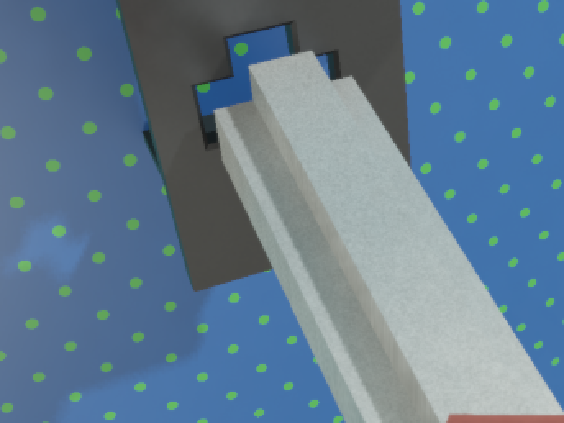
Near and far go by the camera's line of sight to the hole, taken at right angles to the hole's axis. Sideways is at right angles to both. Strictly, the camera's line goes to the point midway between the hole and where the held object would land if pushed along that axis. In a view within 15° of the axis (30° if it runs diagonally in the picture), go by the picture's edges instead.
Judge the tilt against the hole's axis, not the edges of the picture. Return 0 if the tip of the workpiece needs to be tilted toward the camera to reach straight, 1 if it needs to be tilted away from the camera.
1
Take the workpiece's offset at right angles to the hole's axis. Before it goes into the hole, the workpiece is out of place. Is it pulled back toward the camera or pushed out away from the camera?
Pushed out
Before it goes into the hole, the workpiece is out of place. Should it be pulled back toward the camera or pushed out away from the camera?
Pulled back
